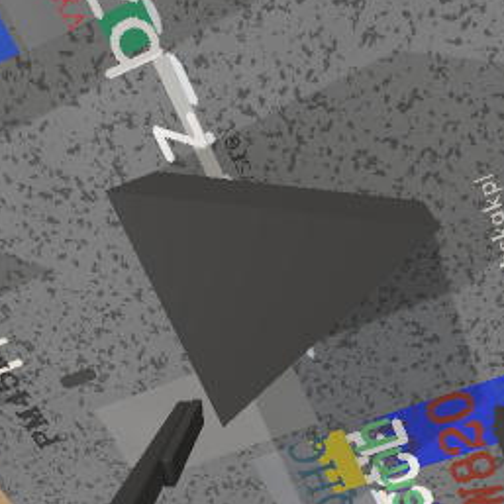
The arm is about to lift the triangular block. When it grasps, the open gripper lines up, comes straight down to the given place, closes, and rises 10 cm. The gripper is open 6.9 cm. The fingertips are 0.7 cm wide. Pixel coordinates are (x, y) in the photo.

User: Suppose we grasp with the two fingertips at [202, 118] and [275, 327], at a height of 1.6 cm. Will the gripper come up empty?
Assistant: Yes.
